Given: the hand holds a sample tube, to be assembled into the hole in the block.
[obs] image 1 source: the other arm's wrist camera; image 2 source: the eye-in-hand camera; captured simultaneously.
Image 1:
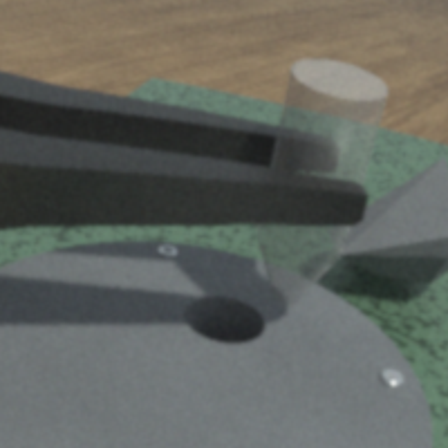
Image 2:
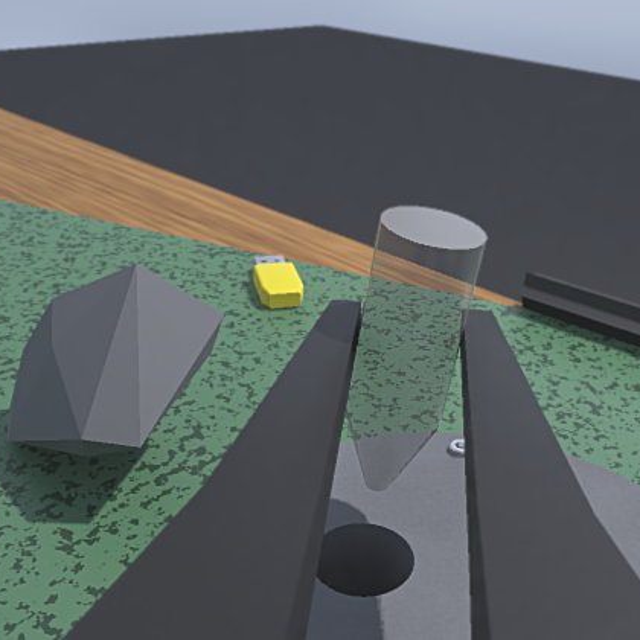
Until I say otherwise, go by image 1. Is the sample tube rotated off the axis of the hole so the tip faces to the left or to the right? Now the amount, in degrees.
1.4° left
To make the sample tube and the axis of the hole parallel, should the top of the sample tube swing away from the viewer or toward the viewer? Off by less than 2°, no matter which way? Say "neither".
Away
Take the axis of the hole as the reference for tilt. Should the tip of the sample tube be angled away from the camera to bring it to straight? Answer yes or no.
no
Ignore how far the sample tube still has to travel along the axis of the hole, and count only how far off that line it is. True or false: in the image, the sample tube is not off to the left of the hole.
True
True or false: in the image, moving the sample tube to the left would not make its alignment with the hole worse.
True
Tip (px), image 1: [283, 300]
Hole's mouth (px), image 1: [224, 318]
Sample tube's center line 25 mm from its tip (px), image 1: [307, 209]
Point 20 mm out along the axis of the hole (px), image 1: [239, 243]
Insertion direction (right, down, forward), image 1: [-0.08, 0.84, 0.54]
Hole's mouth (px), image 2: [362, 557]
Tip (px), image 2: [376, 483]
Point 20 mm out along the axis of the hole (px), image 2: [367, 467]
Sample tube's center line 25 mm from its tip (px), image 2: [400, 374]
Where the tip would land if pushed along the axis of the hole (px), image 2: [374, 514]
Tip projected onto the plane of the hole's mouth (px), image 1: [277, 326]
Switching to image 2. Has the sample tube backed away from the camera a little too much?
Yes
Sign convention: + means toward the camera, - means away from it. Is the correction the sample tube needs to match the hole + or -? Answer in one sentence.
The correction is +.
